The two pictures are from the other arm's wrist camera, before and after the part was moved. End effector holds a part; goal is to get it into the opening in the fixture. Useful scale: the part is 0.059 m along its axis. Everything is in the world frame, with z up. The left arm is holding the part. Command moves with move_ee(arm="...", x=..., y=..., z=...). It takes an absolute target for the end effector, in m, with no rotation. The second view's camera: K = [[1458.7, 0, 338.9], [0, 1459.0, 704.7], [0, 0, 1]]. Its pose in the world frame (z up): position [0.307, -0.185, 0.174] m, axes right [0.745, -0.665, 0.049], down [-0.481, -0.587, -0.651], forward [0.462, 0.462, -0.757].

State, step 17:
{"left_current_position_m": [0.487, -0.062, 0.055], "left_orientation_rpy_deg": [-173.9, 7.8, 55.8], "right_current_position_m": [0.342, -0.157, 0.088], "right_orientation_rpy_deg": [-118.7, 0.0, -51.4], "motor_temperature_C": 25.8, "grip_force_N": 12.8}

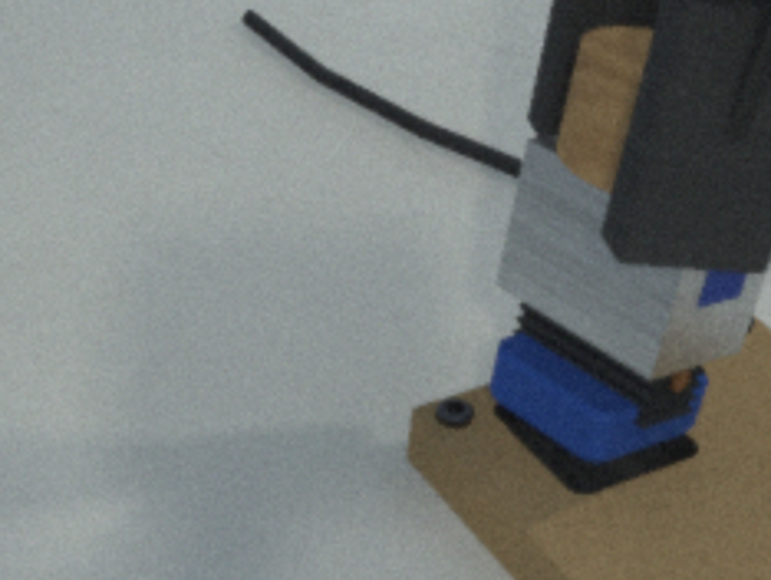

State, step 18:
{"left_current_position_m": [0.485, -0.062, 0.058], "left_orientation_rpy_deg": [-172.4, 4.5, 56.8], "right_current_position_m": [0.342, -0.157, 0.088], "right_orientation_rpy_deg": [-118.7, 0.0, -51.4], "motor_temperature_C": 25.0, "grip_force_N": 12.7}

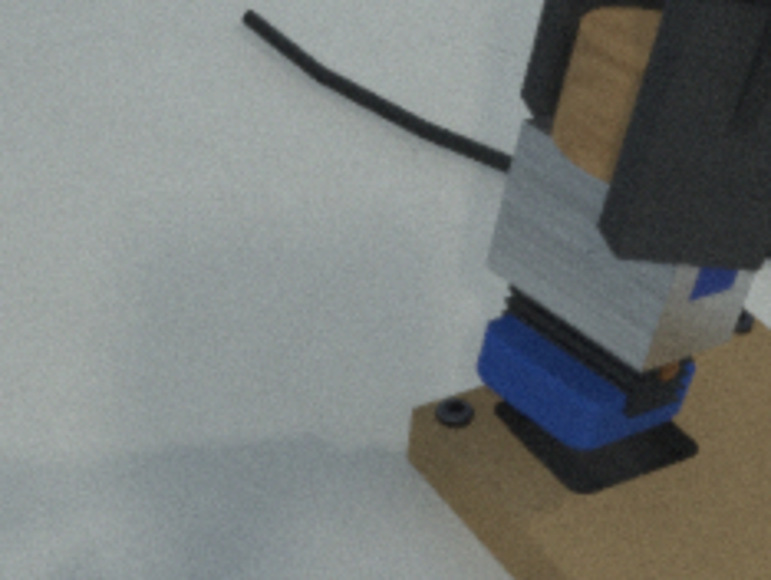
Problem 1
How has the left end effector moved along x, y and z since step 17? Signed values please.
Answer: [-0.002, 0.000, 0.003]
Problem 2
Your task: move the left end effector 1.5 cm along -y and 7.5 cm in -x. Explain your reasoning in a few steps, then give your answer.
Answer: Now at [0.485, -0.062, 0.058]
Move by [-0.075, -0.015, 0.000]
x: 0.485 - 0.075 = 0.410
y: -0.062 - 0.015 = -0.077
z: 0.058 + 0.000 = 0.058
Final answer: move_ee(arm="left", x=0.410, y=-0.077, z=0.058)
